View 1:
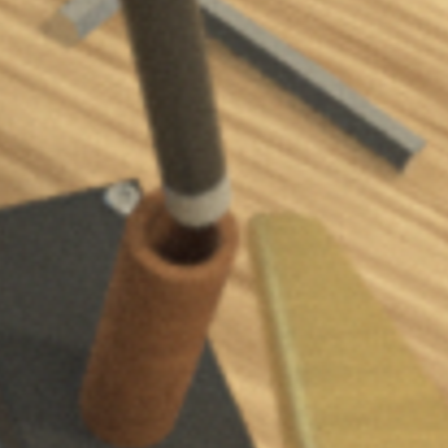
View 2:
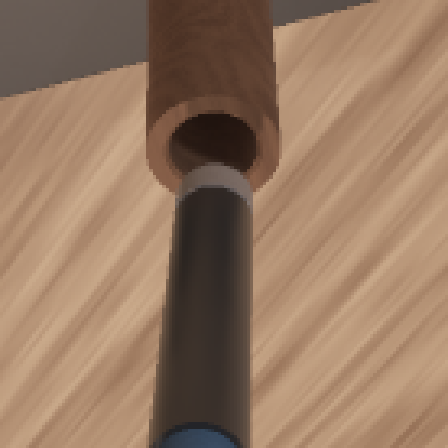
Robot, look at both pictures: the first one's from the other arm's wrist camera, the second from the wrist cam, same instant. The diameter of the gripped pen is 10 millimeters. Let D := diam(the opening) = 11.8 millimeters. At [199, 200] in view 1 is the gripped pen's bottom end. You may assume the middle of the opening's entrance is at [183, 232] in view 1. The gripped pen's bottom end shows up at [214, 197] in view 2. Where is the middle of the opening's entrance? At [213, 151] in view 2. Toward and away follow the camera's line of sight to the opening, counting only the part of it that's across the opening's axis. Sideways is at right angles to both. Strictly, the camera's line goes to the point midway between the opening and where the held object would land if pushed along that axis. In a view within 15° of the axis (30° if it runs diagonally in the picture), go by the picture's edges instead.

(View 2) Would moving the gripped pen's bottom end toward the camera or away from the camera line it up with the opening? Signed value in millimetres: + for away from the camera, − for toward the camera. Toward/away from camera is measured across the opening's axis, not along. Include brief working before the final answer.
View 2: leading end at [214, 197], opening at [213, 151]
View 1: leading end at [199, 200], opening at [183, 232]
Let g be the gap along the axis, d the offset away from view 2's camera, and s the offset to the right in view 2
s ≈ 0.0 mm
In view 2 it looks 5.9 mm out along the axis: 0.61 g + 0.79 d = 5.9
In view 1 it looks 0.9 mm across the axis (right is positive): 0.94 d - 0.34 s = 0.9
Solving: g = 8.4 mm, d = 1.0 mm
=> -1.0

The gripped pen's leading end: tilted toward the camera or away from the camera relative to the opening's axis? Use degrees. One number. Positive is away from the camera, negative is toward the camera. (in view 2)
+17
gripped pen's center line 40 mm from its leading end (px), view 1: [165, 32]
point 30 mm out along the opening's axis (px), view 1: [221, 108]
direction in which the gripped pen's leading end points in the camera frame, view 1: [0.28, 0.56, 0.78]
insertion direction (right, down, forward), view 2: [-0.04, -0.64, 0.77]
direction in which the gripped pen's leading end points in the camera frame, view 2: [0.00, -0.38, 0.92]
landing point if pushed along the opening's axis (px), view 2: [213, 156]
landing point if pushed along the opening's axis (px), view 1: [189, 232]
